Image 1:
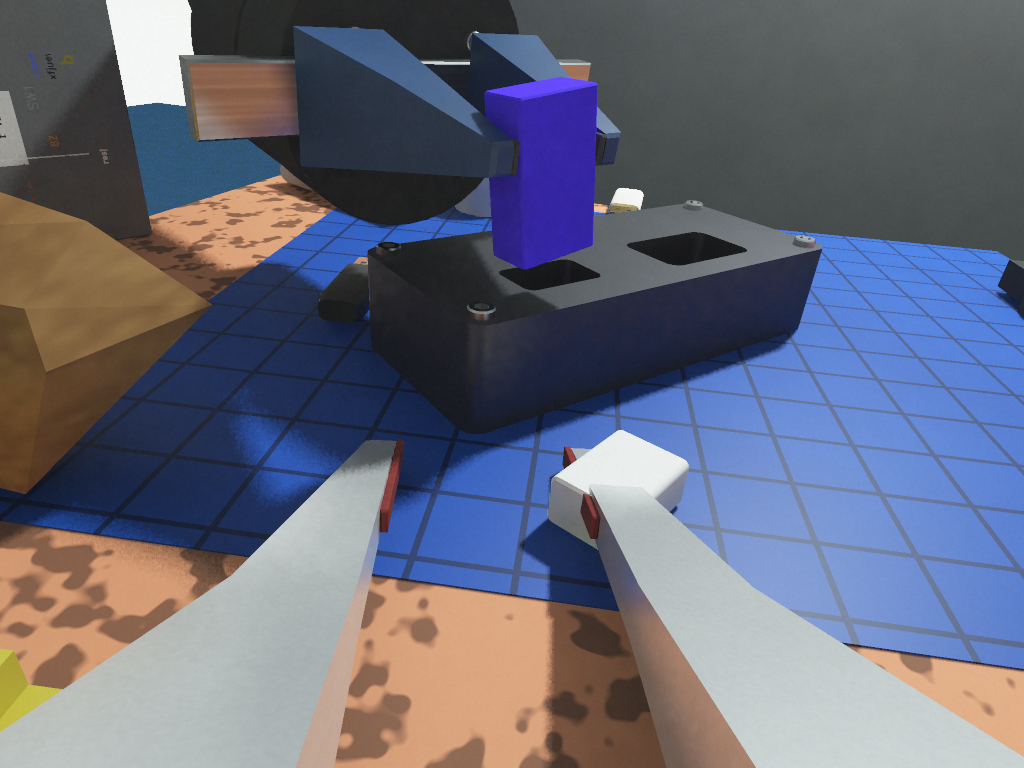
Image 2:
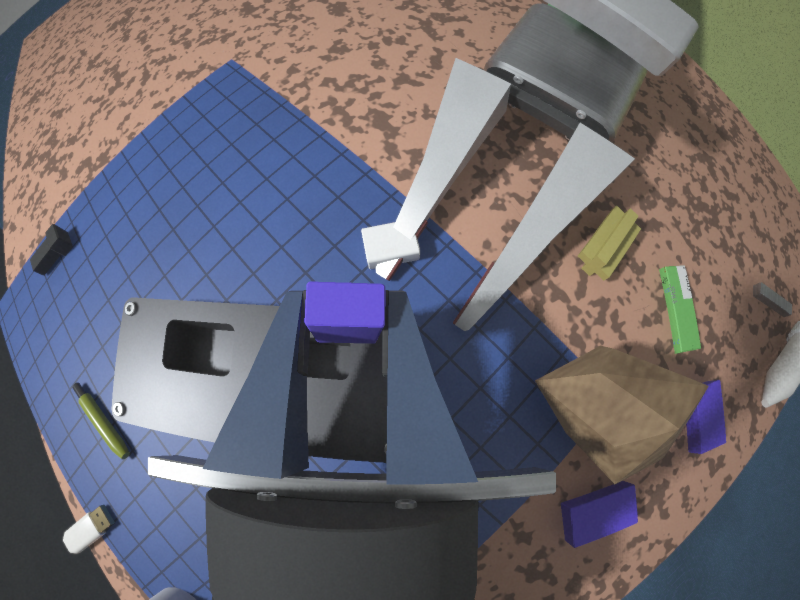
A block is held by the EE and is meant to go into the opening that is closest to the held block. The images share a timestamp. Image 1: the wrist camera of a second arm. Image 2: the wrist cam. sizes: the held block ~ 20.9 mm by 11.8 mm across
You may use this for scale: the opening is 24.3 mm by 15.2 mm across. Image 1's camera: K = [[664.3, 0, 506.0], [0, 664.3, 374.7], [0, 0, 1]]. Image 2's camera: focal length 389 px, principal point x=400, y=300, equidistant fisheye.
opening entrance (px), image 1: x=550, y=273
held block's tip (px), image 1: x=543, y=250
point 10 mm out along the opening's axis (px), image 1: x=553, y=236
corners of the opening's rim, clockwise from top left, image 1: x=494, y=271, x=567, y=258, x=604, y=276, x=529, y=291
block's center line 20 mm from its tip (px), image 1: x=542, y=162
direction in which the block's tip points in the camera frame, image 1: [0.04, 0.84, 0.55]
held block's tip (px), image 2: x=346, y=326
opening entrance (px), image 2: x=317, y=357
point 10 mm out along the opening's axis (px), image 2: x=311, y=355
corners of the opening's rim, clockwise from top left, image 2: x=289, y=335, x=351, y=339, x=348, y=380, x=285, y=375
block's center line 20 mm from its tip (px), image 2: x=345, y=315
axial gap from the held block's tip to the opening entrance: 11 mm
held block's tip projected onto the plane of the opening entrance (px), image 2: x=350, y=331
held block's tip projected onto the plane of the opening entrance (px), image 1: x=539, y=296

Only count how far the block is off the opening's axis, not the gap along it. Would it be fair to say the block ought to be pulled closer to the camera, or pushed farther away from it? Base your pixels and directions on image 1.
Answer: pushed

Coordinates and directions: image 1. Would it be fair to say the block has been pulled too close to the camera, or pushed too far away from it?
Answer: pulled

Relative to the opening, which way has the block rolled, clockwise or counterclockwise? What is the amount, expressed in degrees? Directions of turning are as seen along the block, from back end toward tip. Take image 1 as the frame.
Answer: 3° counterclockwise

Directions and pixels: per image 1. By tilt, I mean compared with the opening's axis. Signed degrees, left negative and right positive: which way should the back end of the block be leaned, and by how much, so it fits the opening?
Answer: +6°

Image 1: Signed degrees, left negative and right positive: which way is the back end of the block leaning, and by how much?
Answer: -6°

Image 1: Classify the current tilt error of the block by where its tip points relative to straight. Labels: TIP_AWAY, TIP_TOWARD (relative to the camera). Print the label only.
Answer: TIP_AWAY

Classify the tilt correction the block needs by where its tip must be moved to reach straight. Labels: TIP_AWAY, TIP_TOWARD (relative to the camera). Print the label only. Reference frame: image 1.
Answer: TIP_TOWARD
